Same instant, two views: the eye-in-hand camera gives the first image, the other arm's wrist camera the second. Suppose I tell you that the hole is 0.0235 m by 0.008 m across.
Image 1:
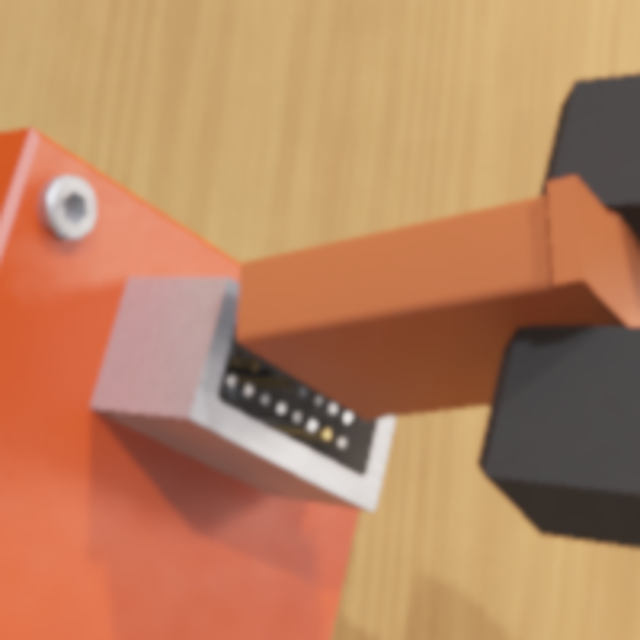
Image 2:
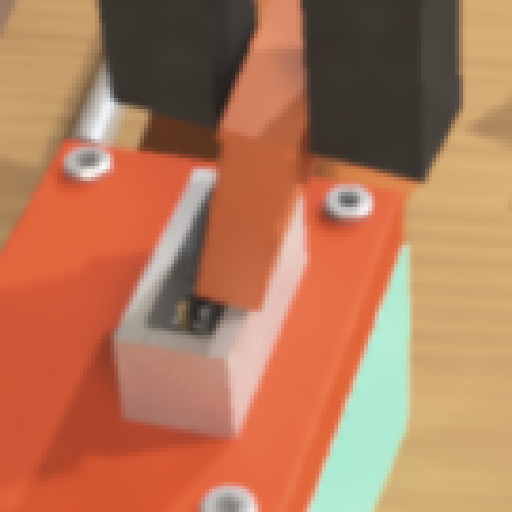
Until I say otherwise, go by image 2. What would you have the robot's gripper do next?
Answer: Swing the grasped part's tail end 10° to the left and 9° away from the viewer, pivoting on its leading end. Shift the grasped part 5.2 mm to the left and 2.4 mm toward the viewer. Then guide it straight in.
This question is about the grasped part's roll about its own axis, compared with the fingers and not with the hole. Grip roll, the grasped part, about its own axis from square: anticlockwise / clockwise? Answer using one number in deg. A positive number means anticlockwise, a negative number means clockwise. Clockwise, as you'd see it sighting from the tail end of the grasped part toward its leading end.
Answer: 8
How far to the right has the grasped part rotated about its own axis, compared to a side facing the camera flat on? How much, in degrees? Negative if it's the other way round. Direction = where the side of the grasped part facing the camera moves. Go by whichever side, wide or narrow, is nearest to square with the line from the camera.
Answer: -6
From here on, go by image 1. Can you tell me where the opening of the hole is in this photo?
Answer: (305, 401)
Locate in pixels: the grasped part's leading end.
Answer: (305, 345)
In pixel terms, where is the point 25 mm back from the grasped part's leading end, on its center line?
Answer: (591, 298)
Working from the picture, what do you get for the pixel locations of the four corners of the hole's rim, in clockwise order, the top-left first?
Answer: (238, 313), (383, 402), (365, 480), (215, 400)
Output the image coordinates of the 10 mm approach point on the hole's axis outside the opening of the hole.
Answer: (399, 408)
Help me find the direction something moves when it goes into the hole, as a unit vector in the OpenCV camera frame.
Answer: [-0.66, 0.02, 0.75]
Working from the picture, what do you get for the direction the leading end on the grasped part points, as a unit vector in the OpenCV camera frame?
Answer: [-0.76, 0.19, 0.62]
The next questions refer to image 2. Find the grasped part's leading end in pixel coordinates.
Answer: (254, 227)
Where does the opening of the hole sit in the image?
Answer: (210, 258)
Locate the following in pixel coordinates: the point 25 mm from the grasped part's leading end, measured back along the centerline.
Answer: (284, 77)
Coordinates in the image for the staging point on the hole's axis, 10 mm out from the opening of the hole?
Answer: (204, 192)
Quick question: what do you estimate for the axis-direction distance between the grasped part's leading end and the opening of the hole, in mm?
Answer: 1.8 mm
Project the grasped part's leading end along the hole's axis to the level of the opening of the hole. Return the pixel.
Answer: (255, 239)
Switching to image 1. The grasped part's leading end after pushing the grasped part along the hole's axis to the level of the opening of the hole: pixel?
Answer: (289, 345)
